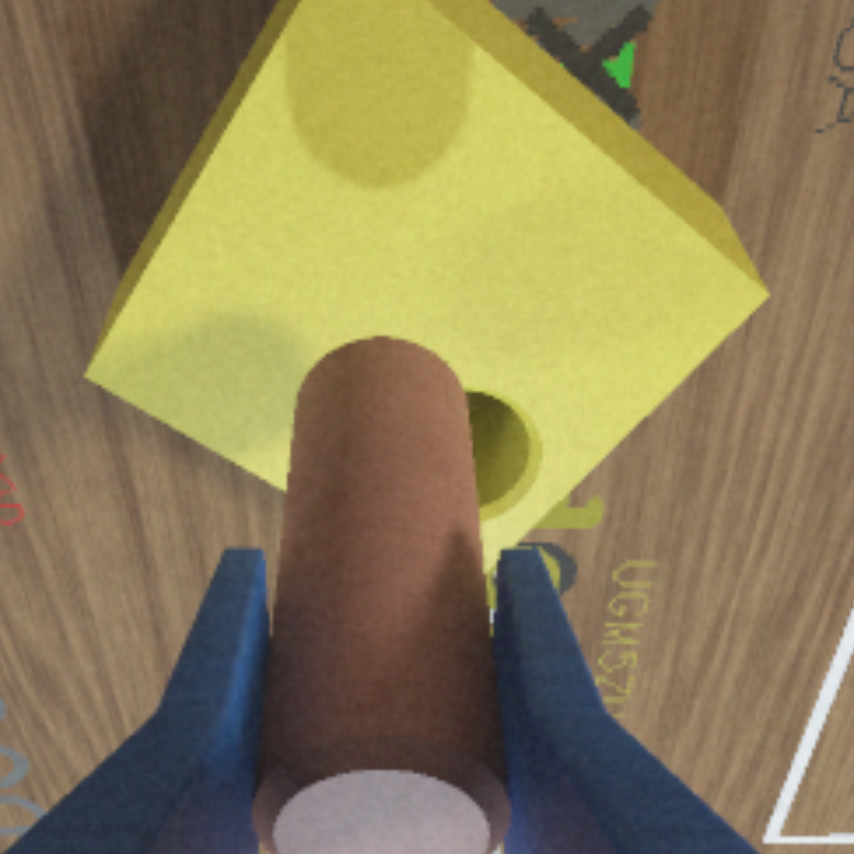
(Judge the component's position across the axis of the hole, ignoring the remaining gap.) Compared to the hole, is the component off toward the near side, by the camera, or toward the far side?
Toward the near side, 23 mm.
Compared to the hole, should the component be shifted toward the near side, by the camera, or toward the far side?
Toward the far side, 23 mm.
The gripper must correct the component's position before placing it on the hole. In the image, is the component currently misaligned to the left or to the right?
To the left
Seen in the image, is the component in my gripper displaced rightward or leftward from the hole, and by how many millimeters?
Leftward, 11 mm
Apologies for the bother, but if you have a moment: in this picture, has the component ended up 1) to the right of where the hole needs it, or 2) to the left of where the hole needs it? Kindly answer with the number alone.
2
